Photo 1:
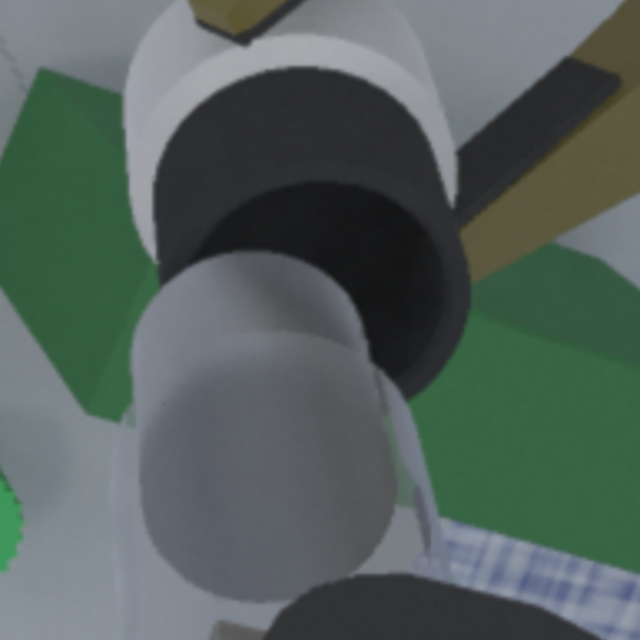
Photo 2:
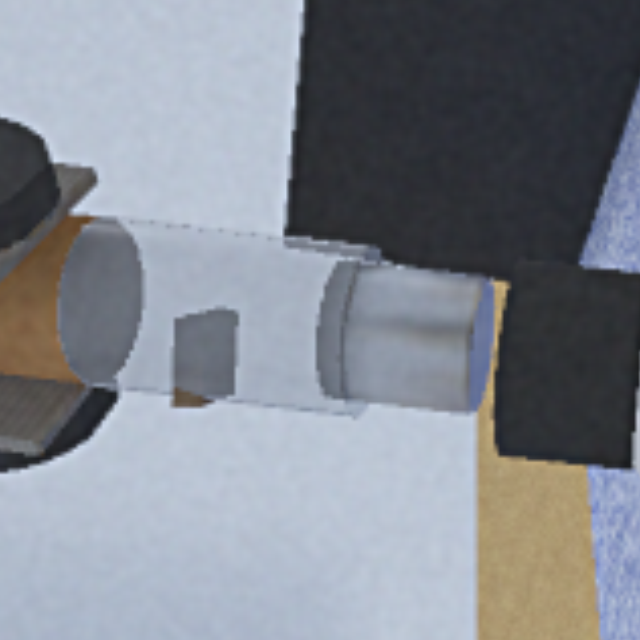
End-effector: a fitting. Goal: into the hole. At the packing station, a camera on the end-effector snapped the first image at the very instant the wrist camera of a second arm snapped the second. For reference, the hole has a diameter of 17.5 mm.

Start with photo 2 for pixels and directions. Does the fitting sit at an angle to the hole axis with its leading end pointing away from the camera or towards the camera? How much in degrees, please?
away, 1 degree

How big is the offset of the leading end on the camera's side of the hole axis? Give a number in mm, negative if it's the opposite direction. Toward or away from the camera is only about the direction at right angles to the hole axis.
-5

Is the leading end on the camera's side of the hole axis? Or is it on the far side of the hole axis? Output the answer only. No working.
far side

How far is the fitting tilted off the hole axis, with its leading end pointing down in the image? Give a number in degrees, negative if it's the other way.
1
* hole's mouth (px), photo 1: x=316, y=300
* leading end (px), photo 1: x=247, y=349
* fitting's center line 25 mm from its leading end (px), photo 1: x=284, y=589
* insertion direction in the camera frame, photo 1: [-0.06, -0.32, 0.95]
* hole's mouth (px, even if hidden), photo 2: x=511, y=358
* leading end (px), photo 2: x=482, y=346
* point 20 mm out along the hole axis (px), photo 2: x=324, y=338
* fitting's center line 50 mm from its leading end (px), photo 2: x=33, y=293
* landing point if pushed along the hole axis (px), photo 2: x=519, y=350
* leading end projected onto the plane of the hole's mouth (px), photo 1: x=242, y=315

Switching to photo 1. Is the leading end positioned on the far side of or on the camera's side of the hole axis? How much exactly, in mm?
0 mm
